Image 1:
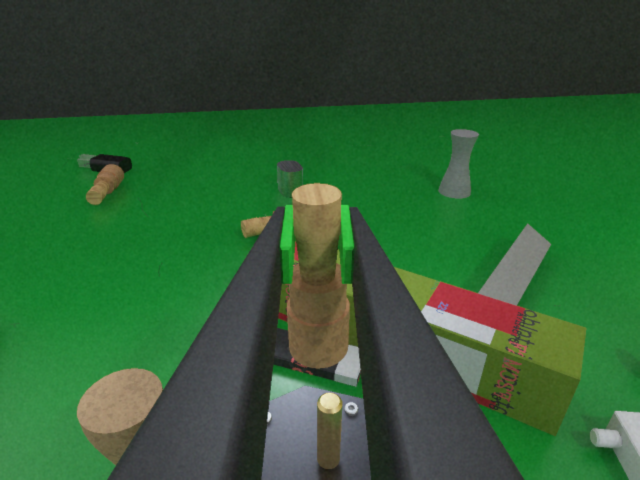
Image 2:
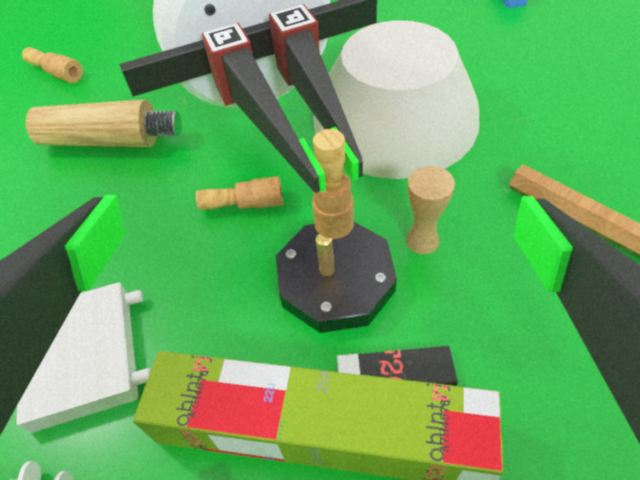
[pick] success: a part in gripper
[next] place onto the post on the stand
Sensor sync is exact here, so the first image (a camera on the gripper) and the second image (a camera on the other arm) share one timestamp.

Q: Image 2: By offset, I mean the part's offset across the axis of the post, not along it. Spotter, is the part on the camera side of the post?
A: Yes
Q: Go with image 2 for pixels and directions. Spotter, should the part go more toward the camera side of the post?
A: No
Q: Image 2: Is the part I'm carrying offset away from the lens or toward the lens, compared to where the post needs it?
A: It's offset toward the lens.
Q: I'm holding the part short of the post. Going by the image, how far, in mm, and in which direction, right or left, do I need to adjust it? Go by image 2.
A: 5.1 mm, left
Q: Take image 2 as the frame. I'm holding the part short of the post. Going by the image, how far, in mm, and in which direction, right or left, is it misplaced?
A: 5.1 mm, right
